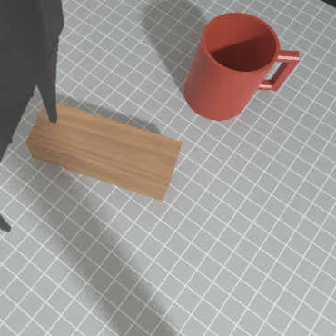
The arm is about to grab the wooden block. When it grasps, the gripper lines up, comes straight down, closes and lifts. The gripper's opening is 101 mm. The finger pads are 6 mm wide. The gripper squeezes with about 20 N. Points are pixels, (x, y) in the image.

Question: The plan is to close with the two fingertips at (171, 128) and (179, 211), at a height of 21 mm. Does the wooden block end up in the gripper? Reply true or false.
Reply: false
